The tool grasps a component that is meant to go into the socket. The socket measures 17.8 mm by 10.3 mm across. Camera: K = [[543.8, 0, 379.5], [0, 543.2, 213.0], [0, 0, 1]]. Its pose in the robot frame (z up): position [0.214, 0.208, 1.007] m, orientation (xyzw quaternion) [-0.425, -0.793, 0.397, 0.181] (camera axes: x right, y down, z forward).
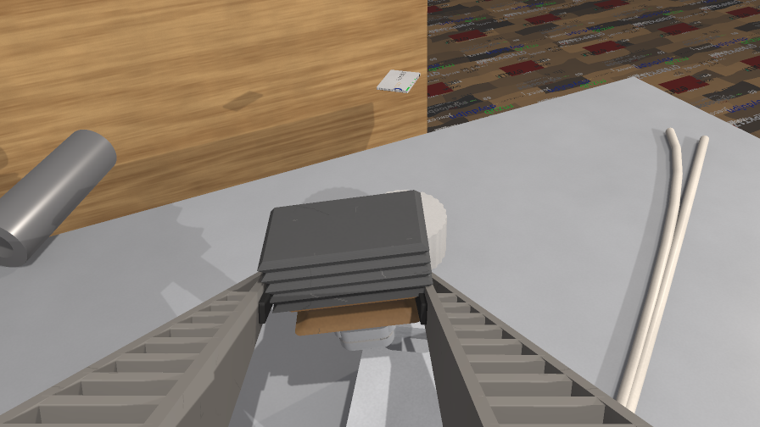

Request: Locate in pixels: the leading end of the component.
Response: [367, 337]
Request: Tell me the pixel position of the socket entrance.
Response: [408, 339]
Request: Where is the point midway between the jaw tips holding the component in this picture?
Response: [346, 279]
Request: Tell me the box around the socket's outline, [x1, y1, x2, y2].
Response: [382, 326, 435, 352]
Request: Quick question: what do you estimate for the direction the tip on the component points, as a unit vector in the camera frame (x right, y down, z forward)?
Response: [0.13, 0.80, 0.59]
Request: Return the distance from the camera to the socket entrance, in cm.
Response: 19.0 cm
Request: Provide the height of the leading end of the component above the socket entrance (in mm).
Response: 10
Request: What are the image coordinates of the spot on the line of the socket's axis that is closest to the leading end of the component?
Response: [408, 319]
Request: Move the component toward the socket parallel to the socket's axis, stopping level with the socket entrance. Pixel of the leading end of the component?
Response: [369, 356]
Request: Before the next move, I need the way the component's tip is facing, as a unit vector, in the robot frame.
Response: [-0.02, 0.09, -1.00]
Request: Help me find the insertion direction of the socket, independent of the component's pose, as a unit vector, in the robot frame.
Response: [0.00, 0.00, -1.00]
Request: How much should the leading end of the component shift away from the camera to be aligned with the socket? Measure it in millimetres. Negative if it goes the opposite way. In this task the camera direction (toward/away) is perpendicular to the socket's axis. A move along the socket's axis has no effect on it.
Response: 6
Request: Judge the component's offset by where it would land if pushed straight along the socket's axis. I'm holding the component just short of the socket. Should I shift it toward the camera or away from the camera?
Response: I should shift it away from the camera.
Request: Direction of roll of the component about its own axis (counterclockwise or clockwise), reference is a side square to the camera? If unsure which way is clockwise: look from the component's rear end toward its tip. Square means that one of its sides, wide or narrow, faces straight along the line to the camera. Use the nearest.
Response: Clockwise
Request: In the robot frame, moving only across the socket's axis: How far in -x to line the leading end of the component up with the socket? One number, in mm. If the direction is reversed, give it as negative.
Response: 13
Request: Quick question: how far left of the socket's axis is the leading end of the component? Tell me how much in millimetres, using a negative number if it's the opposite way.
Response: 13
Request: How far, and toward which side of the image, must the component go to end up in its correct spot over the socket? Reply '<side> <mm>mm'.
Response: right 13mm
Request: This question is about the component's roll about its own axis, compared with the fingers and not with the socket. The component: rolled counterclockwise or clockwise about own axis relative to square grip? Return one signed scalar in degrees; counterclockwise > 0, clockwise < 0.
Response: 1
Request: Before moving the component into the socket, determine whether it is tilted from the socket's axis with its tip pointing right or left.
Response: Right
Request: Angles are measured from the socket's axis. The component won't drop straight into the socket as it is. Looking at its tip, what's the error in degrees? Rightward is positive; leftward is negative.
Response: +5°
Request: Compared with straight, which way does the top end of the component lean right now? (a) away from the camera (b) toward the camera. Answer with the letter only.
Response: a
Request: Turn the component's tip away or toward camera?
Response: away
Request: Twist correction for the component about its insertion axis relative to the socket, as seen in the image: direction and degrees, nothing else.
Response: clockwise 10°
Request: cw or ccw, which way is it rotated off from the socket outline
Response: ccw
